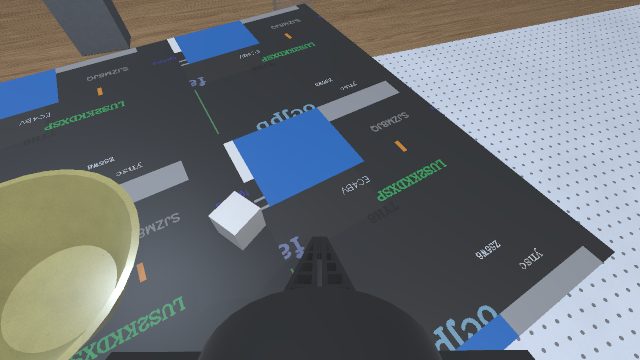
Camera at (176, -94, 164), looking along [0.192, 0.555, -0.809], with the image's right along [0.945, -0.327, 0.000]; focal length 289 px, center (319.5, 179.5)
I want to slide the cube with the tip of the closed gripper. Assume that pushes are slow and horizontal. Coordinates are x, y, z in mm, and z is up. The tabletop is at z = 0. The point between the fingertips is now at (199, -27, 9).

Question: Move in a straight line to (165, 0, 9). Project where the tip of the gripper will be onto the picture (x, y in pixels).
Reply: (251, 217)

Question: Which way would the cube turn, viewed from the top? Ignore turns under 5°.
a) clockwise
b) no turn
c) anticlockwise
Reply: c
